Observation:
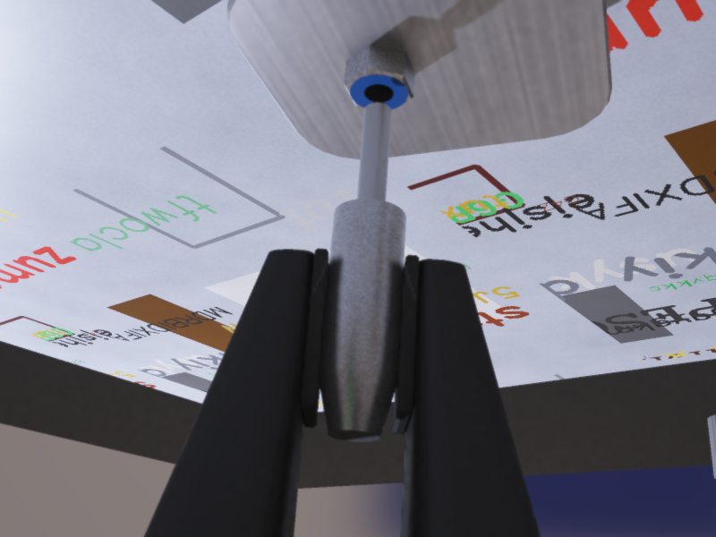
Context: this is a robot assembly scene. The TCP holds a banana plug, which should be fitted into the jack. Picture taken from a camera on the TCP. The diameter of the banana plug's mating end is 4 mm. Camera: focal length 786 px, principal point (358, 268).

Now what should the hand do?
It's lined up and straight, so push it straight in.

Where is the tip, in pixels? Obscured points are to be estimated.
(378, 107)

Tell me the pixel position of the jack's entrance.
(378, 93)

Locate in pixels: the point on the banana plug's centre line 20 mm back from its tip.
(369, 229)

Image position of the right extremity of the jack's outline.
(393, 94)

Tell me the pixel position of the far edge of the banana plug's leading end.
(377, 113)

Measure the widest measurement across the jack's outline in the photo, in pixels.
30

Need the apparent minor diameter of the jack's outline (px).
18

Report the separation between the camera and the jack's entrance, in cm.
11.8 cm

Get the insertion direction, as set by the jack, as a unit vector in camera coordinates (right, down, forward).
[0.07, -0.91, 0.41]

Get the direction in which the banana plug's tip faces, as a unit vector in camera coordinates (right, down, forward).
[0.07, -0.91, 0.41]

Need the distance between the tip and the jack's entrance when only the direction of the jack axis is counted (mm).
2.4

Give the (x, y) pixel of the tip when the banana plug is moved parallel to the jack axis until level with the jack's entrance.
(379, 93)

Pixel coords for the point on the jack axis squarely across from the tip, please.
(378, 106)

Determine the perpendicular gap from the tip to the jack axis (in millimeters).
0.1
